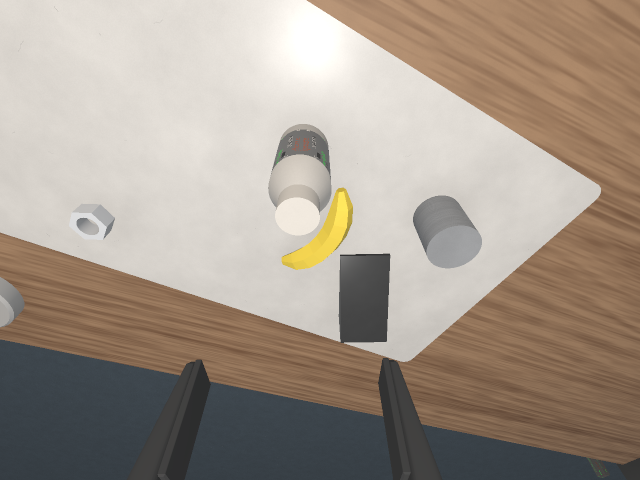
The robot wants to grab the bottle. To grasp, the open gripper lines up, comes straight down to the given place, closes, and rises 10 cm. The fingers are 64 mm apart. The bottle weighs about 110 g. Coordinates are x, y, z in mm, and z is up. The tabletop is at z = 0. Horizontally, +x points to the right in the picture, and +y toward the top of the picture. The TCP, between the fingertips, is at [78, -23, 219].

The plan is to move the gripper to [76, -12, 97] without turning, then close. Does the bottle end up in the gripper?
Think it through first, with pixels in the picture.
Open fingertips: [251, 188] and [350, 187]
Their height above the table: 97 mm
Way in: clear.
The fingers overlap it by 18 mm from their tips.
Width at the pads: 26 mm
Once gripped, the pads press on it about 15° from head-on.
Weight: about 110 g
Center of mass: [301, 172], 9 mm horizontally from the middle of where it's gripped
The pads can hold that.
Answer: Yes.

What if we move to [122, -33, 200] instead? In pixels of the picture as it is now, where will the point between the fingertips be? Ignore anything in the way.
[398, 343]

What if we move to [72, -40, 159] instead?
[289, 287]
